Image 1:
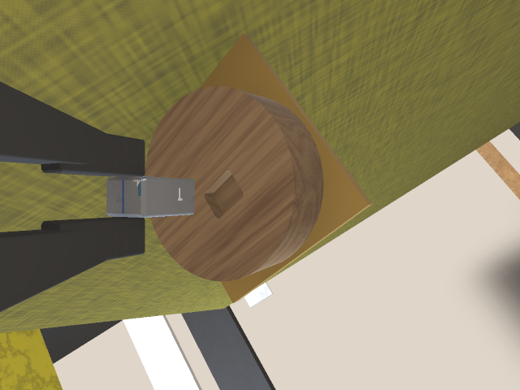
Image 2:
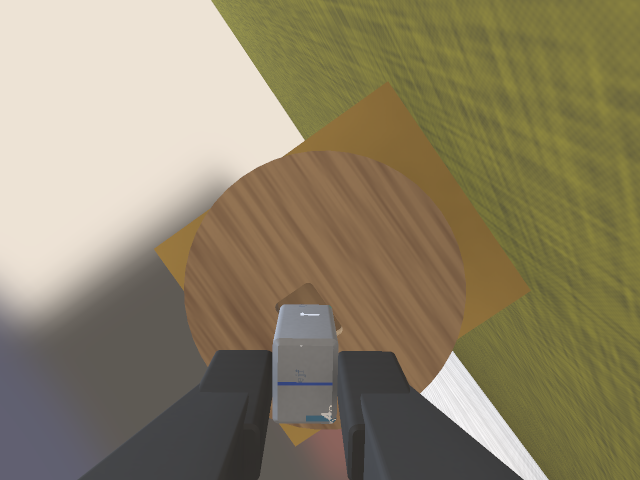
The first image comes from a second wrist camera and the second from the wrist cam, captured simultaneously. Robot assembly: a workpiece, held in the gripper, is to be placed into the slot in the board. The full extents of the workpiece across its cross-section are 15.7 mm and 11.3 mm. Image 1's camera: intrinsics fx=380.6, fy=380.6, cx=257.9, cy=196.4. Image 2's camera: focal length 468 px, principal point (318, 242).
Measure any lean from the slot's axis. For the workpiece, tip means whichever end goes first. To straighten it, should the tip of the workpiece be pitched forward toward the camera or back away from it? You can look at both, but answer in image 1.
The tip should be pitched forward toward the camera.

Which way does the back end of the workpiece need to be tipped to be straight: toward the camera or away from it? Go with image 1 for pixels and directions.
The back end needs to be tipped away from the camera.

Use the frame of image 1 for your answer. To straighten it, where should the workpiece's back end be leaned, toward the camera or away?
It should be leaned away from the camera.

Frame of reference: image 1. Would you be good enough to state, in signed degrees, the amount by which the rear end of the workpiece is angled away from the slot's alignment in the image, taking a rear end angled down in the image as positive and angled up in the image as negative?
-3°

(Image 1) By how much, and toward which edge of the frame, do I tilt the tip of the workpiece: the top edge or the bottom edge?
3° toward the top edge

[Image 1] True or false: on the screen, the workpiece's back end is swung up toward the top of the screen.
True

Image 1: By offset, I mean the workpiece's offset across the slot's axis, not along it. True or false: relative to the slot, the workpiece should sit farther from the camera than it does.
False

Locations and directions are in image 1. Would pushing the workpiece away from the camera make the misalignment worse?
Yes

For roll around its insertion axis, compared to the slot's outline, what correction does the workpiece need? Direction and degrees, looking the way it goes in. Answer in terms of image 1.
Counterclockwise 36°

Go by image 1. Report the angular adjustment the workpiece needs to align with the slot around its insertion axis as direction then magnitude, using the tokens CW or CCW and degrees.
CCW 36
